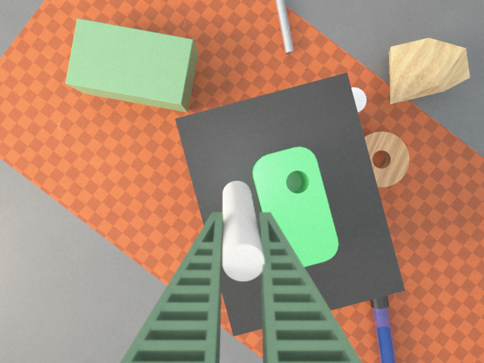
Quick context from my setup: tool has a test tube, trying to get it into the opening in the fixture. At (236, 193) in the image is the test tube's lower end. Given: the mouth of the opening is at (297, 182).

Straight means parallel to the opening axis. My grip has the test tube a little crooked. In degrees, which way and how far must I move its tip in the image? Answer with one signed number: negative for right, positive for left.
-3°
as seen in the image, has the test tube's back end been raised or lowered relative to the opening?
it's been lowered.
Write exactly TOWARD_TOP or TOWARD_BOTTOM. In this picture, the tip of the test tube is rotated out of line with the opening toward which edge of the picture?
TOWARD_TOP
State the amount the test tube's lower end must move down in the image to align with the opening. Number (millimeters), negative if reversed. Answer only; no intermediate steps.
-4.0
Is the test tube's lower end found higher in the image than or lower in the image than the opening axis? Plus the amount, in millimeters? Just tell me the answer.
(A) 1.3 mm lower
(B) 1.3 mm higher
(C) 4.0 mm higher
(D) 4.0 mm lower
D
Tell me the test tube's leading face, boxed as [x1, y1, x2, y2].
[224, 181, 249, 205]
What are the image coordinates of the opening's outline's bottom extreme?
(297, 193)
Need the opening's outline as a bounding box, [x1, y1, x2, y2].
[286, 170, 308, 193]
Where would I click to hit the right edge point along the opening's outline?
(309, 182)
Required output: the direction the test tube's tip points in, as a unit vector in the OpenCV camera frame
[-0.04, -0.31, 0.95]
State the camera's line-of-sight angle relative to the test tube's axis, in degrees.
20°
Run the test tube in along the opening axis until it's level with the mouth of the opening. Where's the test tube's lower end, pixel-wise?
(237, 189)
